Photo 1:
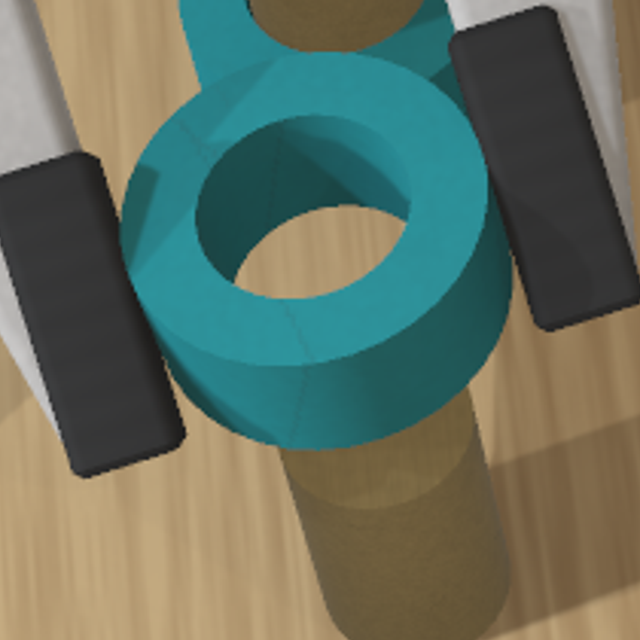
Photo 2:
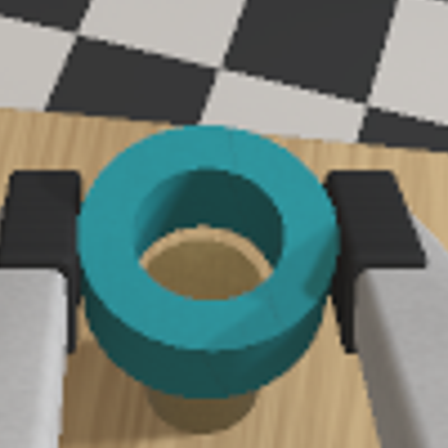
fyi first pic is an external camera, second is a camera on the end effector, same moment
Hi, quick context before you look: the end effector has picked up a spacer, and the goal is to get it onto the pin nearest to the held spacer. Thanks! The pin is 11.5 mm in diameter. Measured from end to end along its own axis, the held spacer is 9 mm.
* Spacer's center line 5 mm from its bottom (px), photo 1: (317, 247)
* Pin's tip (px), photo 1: (374, 422)
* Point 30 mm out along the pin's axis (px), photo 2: (198, 100)
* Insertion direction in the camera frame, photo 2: [0.04, 0.53, 0.85]
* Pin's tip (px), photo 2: (201, 295)
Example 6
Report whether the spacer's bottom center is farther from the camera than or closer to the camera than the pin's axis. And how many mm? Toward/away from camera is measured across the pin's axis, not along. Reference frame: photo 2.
3.7 mm closer
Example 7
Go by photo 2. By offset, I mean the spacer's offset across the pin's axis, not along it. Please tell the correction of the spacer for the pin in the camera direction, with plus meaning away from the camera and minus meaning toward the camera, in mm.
+3.7 mm
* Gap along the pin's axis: 8.1 mm
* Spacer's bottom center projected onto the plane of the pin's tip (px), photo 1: (355, 371)
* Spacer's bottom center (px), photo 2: (203, 289)
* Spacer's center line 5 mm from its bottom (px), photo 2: (206, 259)
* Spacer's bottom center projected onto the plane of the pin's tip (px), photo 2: (204, 332)
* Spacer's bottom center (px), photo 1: (334, 295)
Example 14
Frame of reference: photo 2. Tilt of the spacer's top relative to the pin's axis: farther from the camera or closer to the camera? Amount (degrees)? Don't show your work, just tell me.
0 degrees
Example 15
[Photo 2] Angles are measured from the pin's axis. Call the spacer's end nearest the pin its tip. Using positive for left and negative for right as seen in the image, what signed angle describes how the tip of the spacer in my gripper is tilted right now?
2°
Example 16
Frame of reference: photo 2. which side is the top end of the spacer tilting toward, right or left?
right
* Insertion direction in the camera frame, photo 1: [0.11, 0.54, 0.83]
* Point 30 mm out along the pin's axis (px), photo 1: (293, 122)
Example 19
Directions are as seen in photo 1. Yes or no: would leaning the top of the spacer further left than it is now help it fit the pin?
no
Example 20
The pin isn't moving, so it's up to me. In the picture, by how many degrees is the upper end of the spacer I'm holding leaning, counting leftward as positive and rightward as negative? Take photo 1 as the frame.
2°
